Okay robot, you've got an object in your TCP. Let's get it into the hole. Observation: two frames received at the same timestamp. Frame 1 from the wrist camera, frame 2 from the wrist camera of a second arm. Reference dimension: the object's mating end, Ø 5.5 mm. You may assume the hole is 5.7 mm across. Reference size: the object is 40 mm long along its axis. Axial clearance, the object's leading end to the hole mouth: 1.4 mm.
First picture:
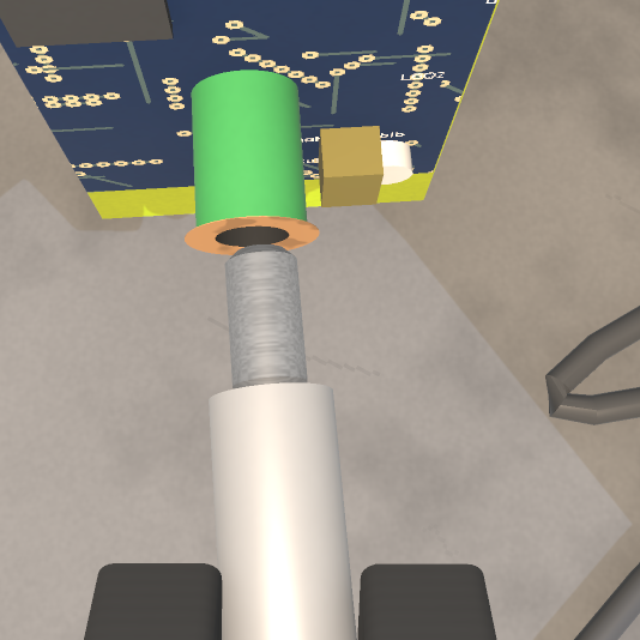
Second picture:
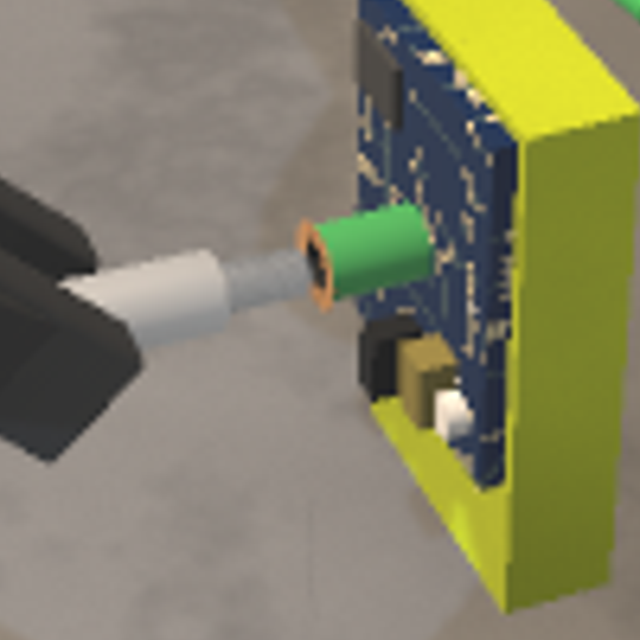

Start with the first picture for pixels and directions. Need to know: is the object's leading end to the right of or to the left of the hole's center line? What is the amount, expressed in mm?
Right, 0.5 mm
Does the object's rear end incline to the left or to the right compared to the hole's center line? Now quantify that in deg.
Right, 1°
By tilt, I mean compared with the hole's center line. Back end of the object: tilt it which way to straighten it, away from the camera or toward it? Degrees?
Away from the camera, 3°
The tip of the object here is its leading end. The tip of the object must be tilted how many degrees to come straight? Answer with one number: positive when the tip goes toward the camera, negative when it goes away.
+3°
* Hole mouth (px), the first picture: [252, 236]
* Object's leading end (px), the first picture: [260, 252]
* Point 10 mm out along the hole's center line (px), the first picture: [259, 366]
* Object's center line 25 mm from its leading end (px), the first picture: [286, 600]
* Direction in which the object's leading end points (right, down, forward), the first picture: [-0.09, -0.93, 0.34]
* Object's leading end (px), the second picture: [306, 269]
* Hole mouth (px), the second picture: [316, 265]
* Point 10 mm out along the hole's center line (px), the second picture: [230, 286]
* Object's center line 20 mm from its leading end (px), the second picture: [135, 308]
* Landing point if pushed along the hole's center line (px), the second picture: [318, 266]
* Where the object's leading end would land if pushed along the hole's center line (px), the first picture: [259, 235]
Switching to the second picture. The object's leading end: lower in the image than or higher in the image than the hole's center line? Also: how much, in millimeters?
Lower, 0.2 mm
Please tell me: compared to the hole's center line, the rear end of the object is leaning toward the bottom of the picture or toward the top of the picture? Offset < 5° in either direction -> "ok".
ok
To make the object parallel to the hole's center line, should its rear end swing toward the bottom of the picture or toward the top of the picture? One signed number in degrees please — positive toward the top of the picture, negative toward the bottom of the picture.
-1
